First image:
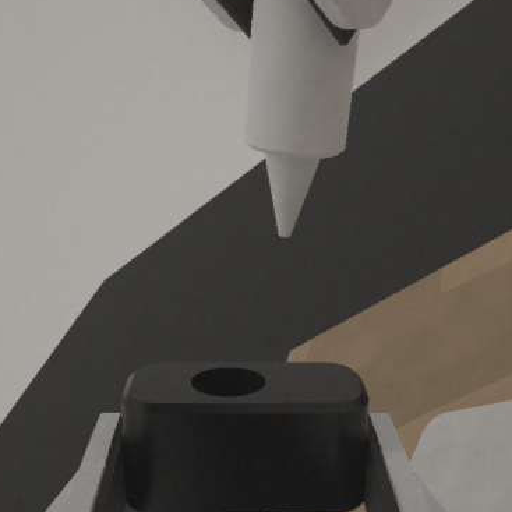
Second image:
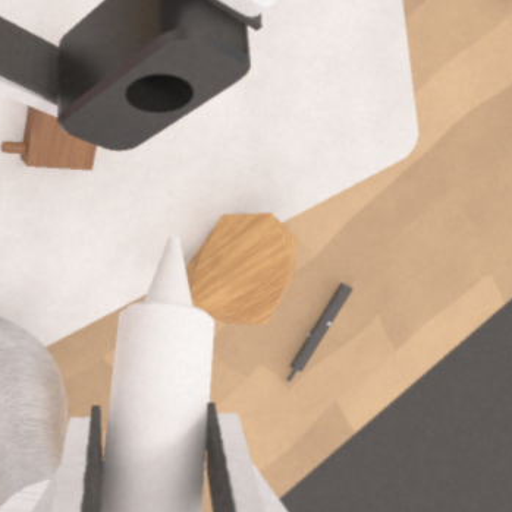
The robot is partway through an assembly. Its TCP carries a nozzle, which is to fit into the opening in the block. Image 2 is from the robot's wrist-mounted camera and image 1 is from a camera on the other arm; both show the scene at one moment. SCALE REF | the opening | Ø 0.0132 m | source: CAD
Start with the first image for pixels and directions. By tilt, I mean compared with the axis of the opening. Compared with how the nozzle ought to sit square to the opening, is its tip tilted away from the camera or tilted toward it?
Away from the camera
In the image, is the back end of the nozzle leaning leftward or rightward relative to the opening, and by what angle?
Rightward, 4.5°
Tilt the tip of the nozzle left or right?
Right
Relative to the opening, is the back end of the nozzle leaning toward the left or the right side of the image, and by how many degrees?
Toward the right side, 4.5 degrees
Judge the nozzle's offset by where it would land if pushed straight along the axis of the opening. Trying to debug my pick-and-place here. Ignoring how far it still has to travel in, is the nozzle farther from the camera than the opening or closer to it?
Farther
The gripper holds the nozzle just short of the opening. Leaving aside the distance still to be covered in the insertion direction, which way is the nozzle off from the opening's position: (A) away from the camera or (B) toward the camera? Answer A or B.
A
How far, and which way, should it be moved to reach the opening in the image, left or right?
10 mm left
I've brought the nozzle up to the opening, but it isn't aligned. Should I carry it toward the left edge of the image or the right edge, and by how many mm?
The left edge, 10 mm
